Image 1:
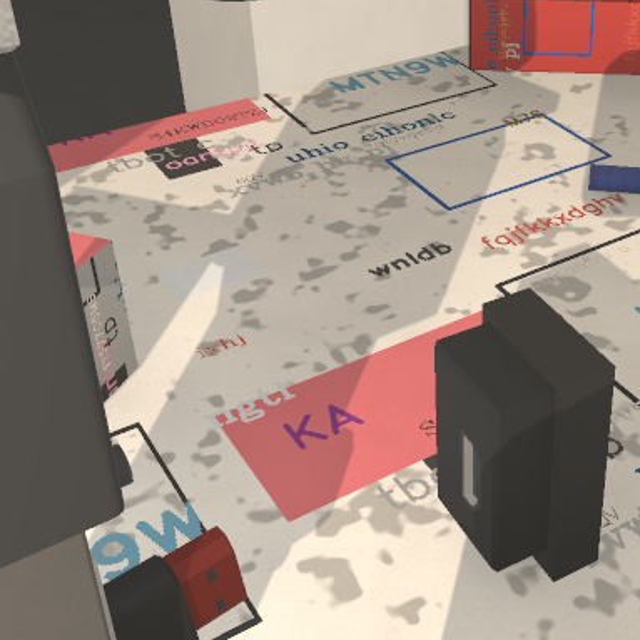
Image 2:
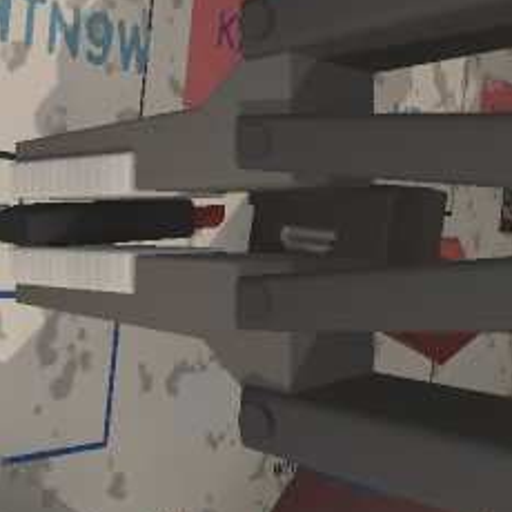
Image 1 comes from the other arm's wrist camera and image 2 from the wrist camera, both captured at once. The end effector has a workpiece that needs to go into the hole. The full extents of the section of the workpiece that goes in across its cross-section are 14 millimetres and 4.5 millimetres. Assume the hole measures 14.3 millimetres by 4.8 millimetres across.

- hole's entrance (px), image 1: [470, 473]
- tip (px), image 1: [234, 566]
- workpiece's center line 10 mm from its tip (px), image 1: [173, 603]
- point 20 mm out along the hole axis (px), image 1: [362, 519]
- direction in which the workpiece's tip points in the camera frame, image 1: [0.74, -0.38, 0.55]
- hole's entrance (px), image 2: [307, 239]
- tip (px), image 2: [199, 216]
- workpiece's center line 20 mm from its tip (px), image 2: [125, 220]
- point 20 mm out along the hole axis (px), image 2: [256, 230]
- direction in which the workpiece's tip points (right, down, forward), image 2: [0.80, -0.04, 0.60]
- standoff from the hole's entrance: 41 mm
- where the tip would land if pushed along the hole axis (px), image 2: [310, 238]
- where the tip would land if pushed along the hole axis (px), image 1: [469, 467]

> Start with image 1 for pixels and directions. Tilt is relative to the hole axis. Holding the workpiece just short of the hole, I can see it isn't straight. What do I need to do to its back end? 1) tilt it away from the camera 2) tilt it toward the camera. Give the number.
1

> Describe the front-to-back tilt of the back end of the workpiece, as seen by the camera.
Leaning toward the camera

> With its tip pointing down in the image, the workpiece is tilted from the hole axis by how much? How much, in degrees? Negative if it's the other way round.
-9.1

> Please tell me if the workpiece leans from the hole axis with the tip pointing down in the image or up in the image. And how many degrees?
9.1° up

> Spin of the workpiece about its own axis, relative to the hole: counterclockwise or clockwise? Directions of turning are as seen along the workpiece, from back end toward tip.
counterclockwise

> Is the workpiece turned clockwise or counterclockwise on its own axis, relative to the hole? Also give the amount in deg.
5.1° counterclockwise

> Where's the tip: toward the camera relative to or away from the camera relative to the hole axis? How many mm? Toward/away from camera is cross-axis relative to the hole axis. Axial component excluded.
0 mm

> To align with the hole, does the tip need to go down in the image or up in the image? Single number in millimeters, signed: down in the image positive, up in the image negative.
1

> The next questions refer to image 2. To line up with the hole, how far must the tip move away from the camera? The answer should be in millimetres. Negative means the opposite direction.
1

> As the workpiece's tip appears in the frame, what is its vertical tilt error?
Tip tilted up

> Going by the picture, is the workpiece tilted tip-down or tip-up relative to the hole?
tip-up
